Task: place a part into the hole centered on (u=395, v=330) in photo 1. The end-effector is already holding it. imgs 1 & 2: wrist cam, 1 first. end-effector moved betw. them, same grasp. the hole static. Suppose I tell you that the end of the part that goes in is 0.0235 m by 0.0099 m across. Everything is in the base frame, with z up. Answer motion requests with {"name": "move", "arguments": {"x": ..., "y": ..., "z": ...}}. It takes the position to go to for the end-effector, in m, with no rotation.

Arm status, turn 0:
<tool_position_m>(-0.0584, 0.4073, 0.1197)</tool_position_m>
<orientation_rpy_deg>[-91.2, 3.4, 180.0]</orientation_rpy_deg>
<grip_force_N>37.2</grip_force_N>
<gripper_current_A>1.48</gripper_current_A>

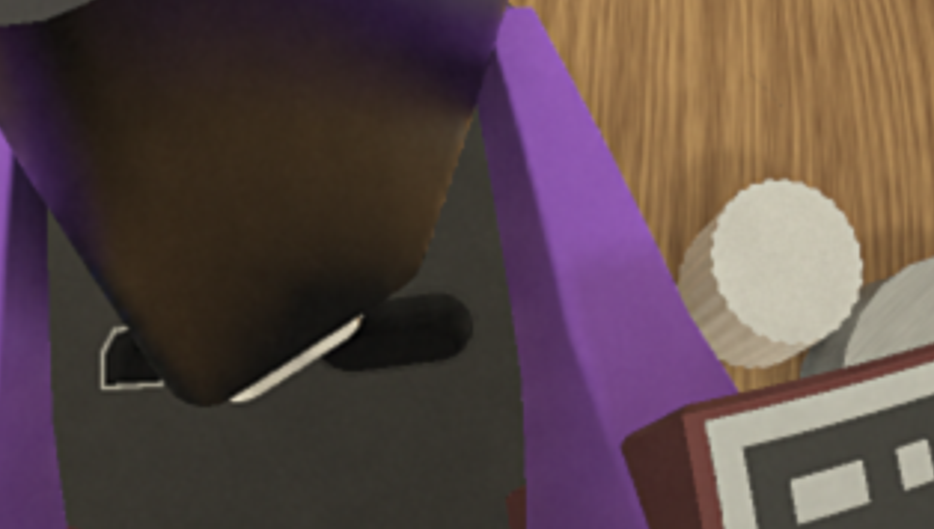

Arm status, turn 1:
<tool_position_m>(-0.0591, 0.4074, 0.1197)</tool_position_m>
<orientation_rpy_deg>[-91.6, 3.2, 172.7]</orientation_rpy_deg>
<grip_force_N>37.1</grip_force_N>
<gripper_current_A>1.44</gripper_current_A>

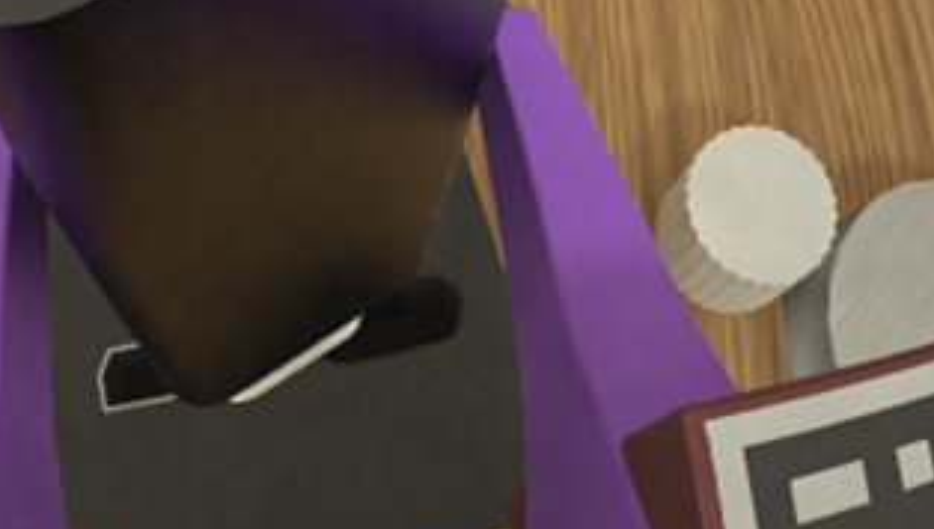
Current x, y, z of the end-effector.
(-0.0591, 0.4074, 0.1197)

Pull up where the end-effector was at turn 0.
(-0.0584, 0.4073, 0.1197)
